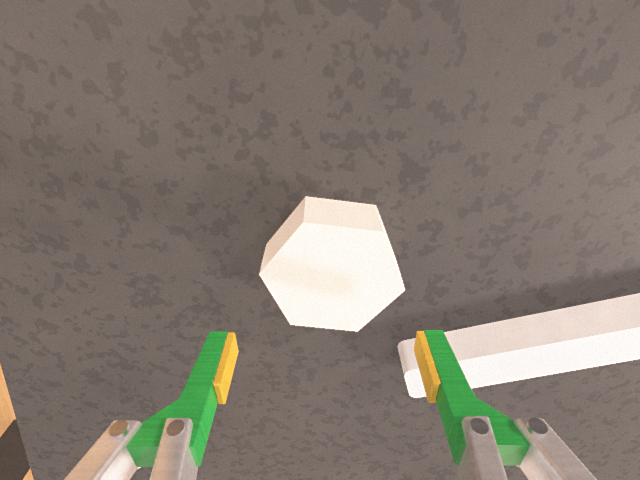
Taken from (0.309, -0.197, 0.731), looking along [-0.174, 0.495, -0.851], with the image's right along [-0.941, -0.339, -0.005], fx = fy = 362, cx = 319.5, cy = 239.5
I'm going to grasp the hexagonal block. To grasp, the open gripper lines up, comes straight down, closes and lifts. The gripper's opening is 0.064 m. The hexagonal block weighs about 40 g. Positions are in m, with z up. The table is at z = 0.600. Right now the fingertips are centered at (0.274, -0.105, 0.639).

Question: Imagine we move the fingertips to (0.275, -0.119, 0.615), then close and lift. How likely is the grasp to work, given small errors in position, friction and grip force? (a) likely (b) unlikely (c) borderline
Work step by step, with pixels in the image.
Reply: Open fingertips: (255, 271) and (416, 269)
Their height above the table: 0.015 m
Way in: clear.
The fingers overlap it by 0.006 m from their tips.
Width at the pads: 0.055 m
Once gripped, the pads press on it about 10° from head-on.
Weight: about 40 g
Center of mass: (332, 266), 0.001 m horizontally from the middle of where it's gripped
The pads can hold that.
Answer: a

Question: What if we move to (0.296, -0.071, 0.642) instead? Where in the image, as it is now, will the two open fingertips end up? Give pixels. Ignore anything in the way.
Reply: (161, 391) and (325, 390)

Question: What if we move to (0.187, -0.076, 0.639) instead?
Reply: (415, 431) and (561, 431)
